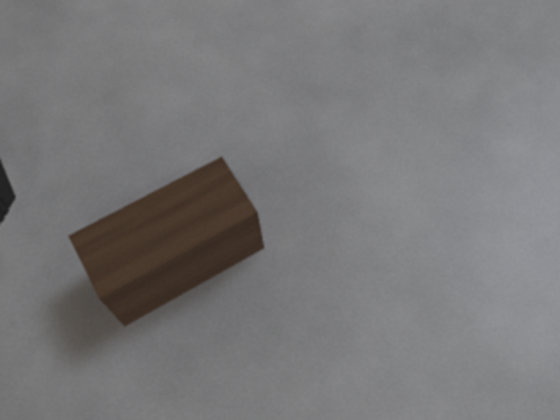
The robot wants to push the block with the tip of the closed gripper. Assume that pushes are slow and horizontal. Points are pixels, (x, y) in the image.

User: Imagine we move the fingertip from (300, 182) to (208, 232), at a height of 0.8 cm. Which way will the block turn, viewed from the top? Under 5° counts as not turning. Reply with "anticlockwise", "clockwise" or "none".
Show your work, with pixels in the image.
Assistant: In the image, it goes mostly left.
The center of mass is at (172, 242). Projected to the push's height, it's at (176, 250).
The push's line passes through the center of mass.
Pushing left, through the center of mass, slides it with almost no turn.
Answer: none
